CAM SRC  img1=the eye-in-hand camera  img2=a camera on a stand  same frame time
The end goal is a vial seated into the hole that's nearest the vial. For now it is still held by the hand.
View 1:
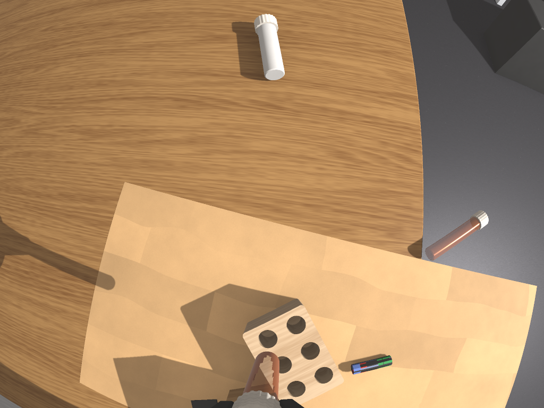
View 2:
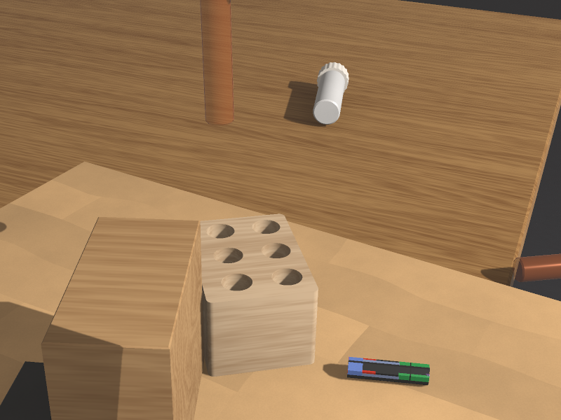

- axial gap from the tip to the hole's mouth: 64.0 mm
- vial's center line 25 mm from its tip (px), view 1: (264, 374)

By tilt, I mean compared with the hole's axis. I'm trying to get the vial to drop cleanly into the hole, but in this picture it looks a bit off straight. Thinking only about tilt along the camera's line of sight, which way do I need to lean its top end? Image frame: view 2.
Toward the camera

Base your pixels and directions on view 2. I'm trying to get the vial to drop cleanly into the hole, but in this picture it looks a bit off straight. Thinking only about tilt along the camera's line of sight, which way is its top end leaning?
Away from the camera
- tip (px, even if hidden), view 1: (267, 362)
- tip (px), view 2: (219, 121)
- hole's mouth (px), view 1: (267, 339)
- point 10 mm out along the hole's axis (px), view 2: (220, 215)
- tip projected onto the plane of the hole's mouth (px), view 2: (221, 229)
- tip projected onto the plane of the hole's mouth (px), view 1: (267, 337)
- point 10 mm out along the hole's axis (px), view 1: (267, 342)

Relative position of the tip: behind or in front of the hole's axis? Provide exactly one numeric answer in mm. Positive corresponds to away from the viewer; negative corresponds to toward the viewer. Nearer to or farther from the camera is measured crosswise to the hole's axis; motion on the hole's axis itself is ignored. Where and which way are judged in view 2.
1.5

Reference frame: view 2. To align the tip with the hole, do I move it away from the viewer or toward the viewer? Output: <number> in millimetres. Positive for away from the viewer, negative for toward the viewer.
-1.5
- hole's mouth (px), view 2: (220, 231)
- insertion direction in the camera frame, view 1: [-0.01, 0.19, 0.98]

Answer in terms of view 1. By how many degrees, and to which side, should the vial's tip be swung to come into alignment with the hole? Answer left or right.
2.5 degrees, left

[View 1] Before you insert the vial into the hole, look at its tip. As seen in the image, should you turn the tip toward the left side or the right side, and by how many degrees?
The left side, 2.5 degrees
